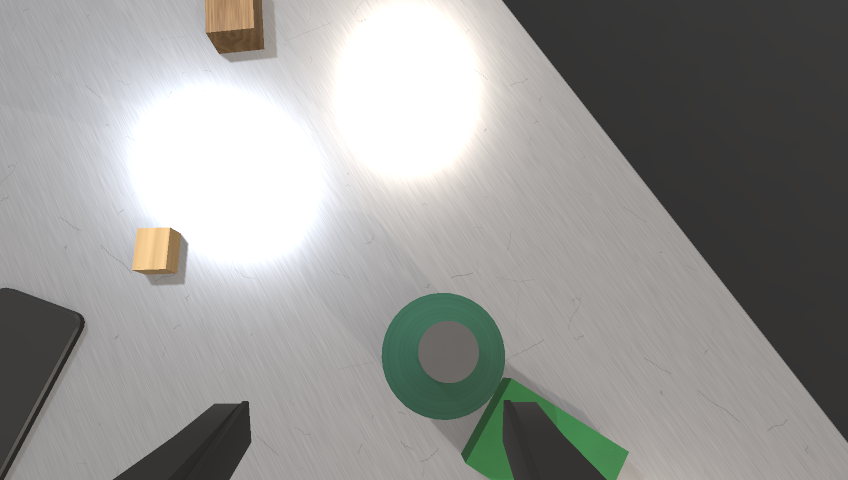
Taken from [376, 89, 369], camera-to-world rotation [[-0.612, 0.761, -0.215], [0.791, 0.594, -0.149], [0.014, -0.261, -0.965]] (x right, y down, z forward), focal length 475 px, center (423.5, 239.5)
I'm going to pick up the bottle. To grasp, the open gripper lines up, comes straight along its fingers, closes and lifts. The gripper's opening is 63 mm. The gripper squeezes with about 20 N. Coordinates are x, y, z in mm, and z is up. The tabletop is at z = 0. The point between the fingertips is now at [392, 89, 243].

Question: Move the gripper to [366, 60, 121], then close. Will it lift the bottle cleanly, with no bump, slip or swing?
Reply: No.

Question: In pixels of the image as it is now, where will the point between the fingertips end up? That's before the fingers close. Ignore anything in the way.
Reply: [385, 317]

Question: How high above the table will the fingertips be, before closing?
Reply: 121 mm
